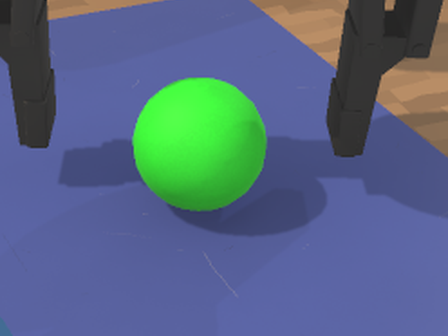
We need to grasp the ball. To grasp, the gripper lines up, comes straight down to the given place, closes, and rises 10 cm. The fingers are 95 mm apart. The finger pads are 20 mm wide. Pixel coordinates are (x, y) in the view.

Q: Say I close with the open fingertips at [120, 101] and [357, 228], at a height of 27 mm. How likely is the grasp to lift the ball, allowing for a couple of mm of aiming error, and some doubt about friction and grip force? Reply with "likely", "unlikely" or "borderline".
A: borderline
